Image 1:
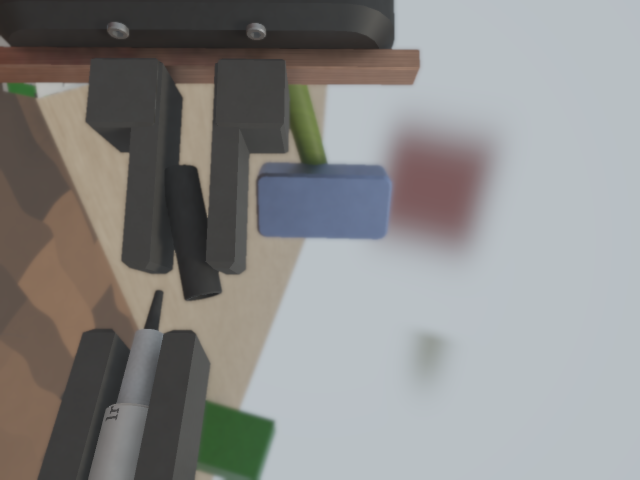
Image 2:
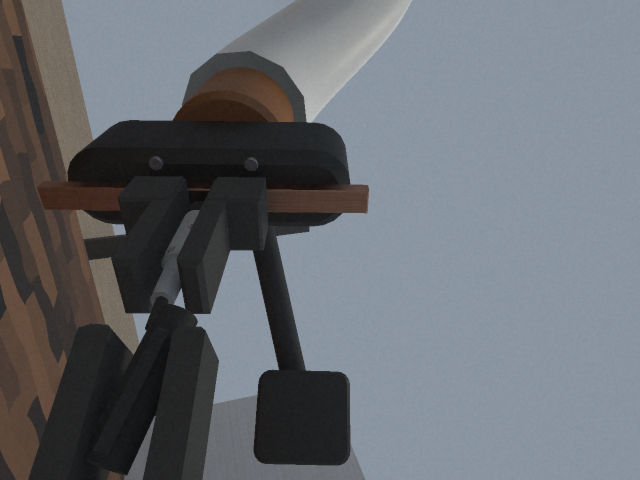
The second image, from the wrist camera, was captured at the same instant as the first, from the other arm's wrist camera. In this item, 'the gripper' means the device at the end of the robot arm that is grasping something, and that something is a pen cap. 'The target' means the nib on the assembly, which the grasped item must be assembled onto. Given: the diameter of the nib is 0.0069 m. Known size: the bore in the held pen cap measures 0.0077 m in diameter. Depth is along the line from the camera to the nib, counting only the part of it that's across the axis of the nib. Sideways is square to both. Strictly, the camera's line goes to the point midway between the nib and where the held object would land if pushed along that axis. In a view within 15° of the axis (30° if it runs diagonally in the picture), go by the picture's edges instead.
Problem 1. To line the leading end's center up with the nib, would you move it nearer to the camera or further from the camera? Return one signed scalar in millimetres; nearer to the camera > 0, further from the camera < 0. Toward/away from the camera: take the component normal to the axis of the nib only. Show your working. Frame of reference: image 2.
Image 2: leading end at x=179, y=313, nib at x=149, y=328
Image 1: leading end at x=203, y=296, nib at x=159, y=291
Let g be the gap along the axis, d the offset away from image 2's camera, and s the offset to the right in image 2
s ≈ 5.0 mm
In image 2 it looks -5.4 mm out along the axis: 0.72 g + 0.7 d - 0.02 s = -5.4
In image 1 it looks 10.5 mm across the axis (right is positive): -0.72 d + 0.69 s = 10.5
Solving: g = 2.2 mm, d = -9.8 mm
Answer: -9.8

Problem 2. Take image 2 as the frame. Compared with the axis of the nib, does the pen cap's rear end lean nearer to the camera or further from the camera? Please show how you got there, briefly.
If it were straight, the pen cap would be seen about 43° from end-on
It's seen about 69° from end-on
Its rear end leans 69 - 43 = 26° further from the camera, so its leading end points nearer to the camera
Answer: Further
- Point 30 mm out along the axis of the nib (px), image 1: x=181, y=193
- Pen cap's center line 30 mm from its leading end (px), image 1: x=182, y=185
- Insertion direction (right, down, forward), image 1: [0.00, 0.82, -0.57]
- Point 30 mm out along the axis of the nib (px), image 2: x=98, y=436
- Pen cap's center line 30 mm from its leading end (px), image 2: x=113, y=446
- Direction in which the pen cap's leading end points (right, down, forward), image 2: [0.25, -0.78, 0.58]
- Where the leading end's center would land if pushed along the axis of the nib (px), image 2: x=181, y=308
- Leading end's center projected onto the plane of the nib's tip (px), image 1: x=202, y=304

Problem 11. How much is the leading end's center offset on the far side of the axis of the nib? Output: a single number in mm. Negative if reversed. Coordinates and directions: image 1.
+3.7

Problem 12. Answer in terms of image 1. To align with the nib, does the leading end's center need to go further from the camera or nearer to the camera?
Nearer

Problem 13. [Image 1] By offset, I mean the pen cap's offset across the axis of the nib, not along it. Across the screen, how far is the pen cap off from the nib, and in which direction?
10.4 mm to the right

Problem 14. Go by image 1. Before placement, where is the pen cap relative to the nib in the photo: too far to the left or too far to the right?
It's too far to the right.
